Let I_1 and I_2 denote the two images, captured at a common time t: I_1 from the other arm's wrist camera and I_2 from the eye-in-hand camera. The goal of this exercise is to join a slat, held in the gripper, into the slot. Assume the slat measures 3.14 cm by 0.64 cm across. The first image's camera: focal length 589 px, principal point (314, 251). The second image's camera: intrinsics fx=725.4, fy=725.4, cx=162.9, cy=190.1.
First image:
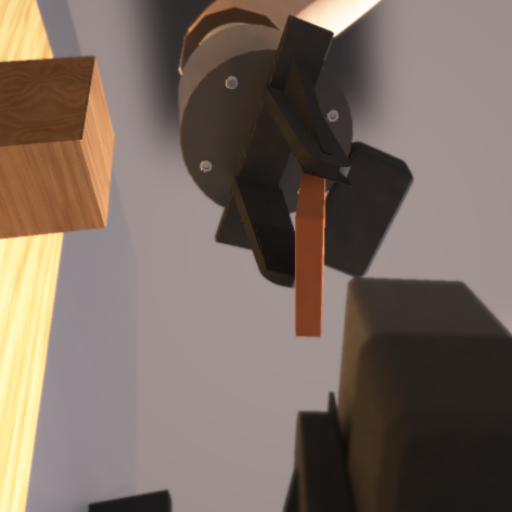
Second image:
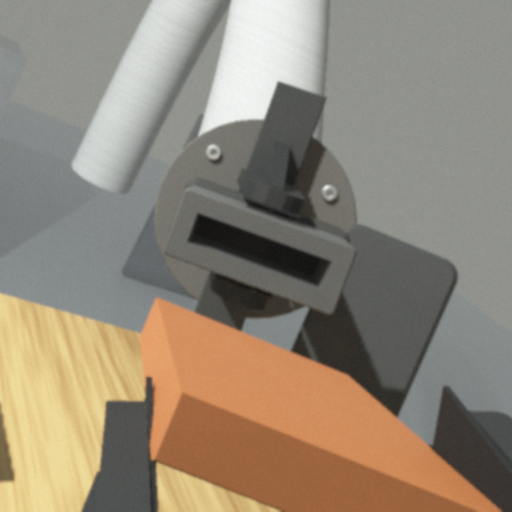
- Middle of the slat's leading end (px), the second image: (244, 355)
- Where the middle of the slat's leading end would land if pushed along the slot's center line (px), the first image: (331, 413)

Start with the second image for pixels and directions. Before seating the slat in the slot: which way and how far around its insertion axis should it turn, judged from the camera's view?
counterclockwise 3°

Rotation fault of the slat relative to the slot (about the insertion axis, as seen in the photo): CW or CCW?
CW
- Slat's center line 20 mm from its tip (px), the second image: (271, 395)
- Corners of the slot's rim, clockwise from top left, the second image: (197, 212), (331, 261), (320, 290), (187, 241)
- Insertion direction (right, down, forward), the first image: [0.07, 0.28, -0.96]
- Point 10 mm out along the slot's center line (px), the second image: (259, 257)

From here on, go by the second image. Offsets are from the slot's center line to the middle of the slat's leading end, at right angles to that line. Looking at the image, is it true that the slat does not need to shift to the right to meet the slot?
No

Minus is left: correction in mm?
3.1 mm
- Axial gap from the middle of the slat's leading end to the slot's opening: 57.2 mm
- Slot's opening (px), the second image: (258, 251)
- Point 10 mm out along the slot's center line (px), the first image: (380, 379)

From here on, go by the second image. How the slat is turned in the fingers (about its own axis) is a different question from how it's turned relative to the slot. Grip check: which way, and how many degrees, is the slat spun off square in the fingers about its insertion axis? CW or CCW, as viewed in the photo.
CW 20°

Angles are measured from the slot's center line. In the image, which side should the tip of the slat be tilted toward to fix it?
Right

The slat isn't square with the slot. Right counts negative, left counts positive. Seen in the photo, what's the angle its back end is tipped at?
-10°

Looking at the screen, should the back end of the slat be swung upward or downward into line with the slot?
downward
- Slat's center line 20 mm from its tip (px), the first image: (311, 246)
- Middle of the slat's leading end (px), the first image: (308, 280)
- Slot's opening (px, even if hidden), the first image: (392, 413)

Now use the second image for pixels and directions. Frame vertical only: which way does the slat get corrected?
Toward the top

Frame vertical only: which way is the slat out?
Toward the bottom
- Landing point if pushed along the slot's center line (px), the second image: (244, 287)

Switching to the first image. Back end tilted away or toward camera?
toward

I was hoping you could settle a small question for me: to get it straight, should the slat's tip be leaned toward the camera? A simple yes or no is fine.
Yes
